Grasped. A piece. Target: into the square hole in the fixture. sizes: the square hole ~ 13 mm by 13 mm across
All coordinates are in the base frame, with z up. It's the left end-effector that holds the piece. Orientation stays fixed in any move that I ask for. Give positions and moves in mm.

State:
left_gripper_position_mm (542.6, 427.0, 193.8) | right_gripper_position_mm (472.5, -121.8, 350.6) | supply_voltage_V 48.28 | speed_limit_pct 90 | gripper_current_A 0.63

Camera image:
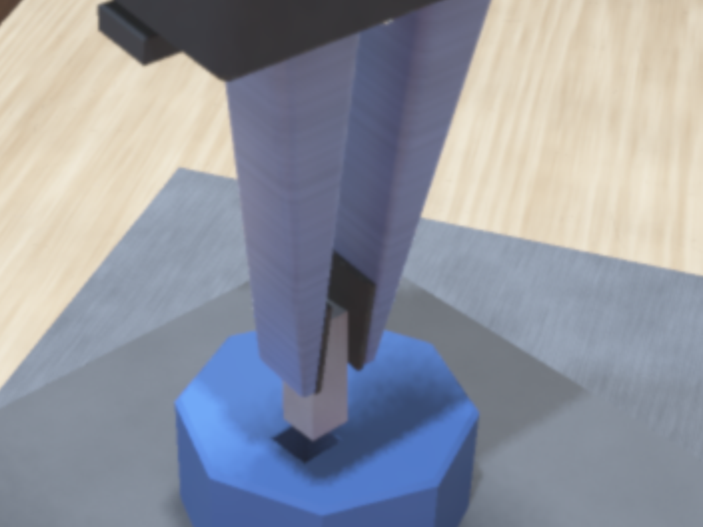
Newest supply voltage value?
48.28 V
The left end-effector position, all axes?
(542.6, 427.0, 193.8)
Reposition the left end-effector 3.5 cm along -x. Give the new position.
(507.6, 427.0, 193.8)
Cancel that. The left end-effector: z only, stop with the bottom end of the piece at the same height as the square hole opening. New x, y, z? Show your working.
Now at (542.6, 427.0, 193.8)
Move by (0.0, 0.0, -8.5)
x: 542.6 + 0.0 = 542.6
y: 427.0 + 0.0 = 427.0
z: 193.8 - 8.5 = 185.3
Final answer: (542.6, 427.0, 185.3)
